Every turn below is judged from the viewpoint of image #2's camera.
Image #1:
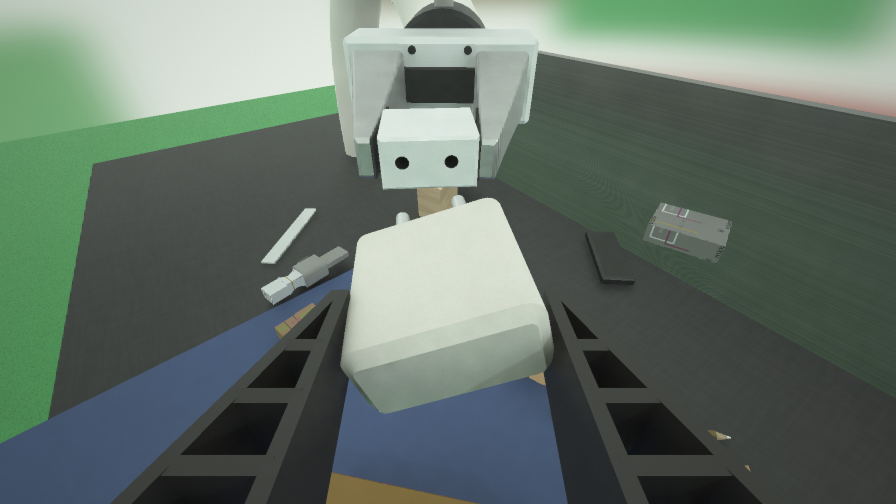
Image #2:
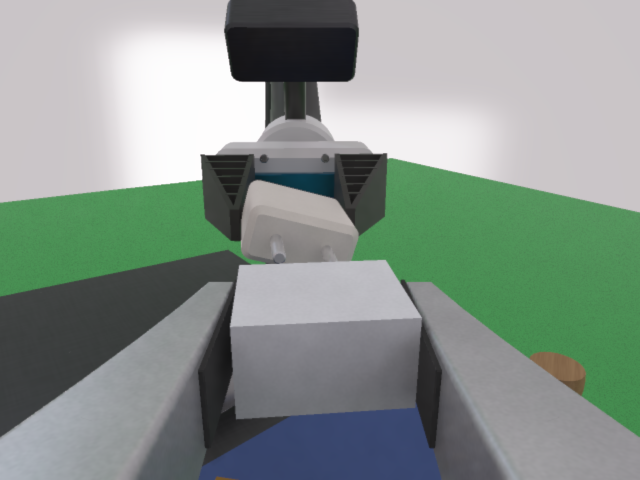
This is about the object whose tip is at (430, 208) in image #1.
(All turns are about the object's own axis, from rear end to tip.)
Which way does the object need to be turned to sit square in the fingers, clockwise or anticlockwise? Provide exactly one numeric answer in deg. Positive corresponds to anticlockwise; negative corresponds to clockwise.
16.1
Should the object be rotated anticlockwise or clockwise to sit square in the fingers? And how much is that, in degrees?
anticlockwise, 16.1°
